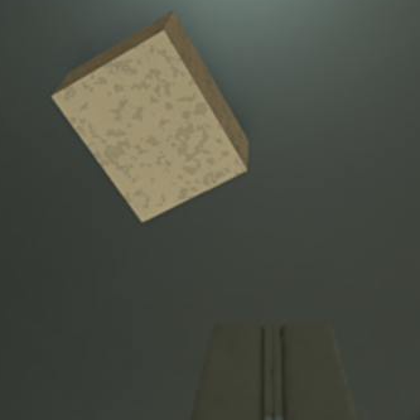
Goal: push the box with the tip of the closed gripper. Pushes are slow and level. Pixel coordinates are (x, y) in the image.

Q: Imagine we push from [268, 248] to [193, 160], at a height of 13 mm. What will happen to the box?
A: It slides along with almost no turn.
